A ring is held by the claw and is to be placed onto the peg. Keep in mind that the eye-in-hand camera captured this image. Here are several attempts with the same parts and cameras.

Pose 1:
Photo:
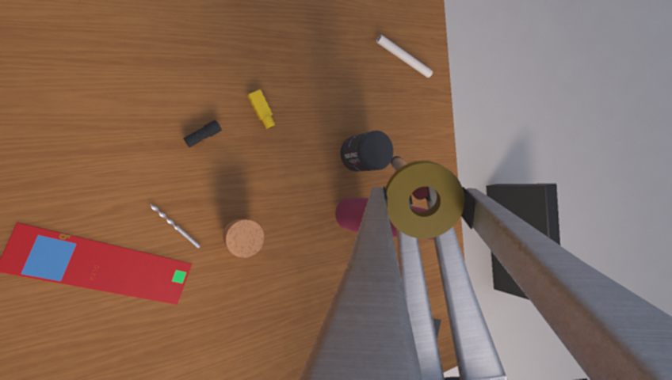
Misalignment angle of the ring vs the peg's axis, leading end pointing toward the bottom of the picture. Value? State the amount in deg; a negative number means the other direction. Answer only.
0
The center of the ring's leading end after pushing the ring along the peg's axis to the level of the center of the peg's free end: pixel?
[420, 195]
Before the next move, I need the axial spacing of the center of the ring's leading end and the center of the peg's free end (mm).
3

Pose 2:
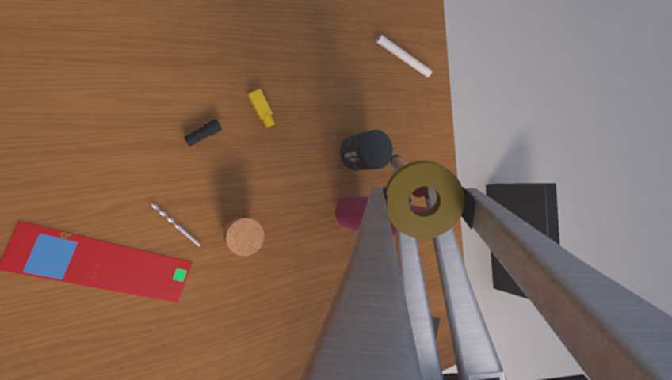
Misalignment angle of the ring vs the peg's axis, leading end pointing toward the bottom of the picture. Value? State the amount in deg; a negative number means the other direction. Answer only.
0
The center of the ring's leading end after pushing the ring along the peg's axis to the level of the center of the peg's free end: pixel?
[419, 194]
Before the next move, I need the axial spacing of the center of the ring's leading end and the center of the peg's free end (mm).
5

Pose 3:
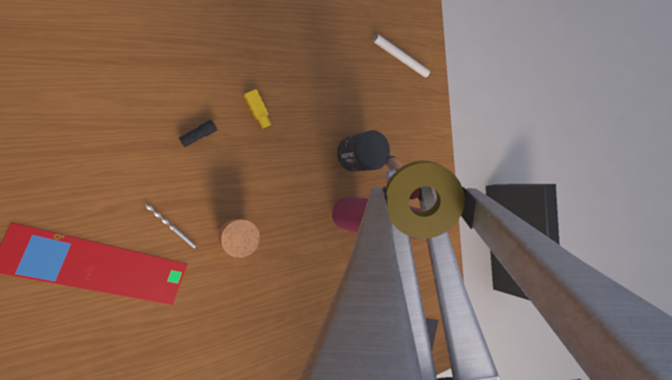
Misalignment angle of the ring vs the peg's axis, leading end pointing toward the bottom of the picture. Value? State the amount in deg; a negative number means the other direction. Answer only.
0
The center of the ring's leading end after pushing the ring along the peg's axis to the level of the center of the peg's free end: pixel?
[420, 196]
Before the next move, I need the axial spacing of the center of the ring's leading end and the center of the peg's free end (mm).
2

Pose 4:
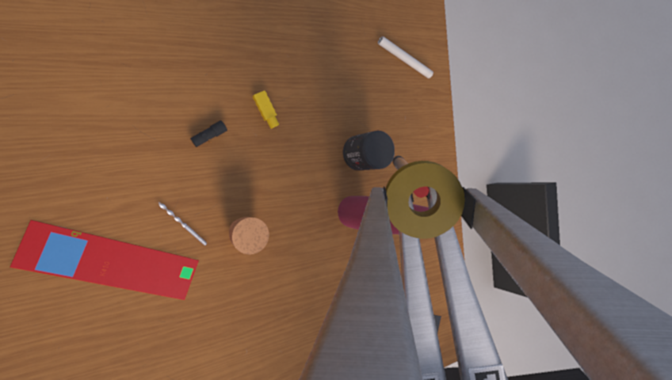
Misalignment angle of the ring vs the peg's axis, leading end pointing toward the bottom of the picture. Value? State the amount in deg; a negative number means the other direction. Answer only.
0
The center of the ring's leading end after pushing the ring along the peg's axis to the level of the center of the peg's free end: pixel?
[417, 191]
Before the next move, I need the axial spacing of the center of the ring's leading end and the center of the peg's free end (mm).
12

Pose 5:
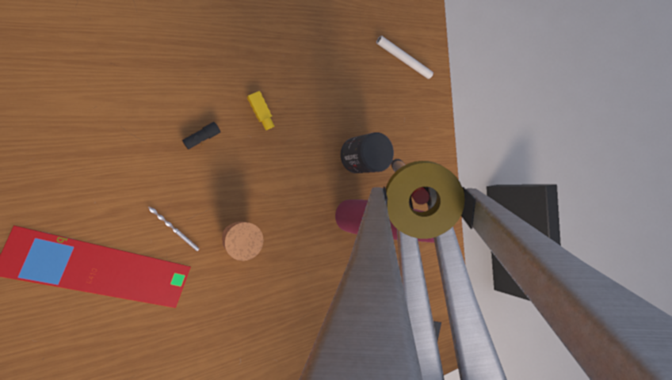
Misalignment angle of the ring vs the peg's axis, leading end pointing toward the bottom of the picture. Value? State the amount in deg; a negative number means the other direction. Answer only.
0
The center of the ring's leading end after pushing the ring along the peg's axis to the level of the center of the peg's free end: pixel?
[421, 197]
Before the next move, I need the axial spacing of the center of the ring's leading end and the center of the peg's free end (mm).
0
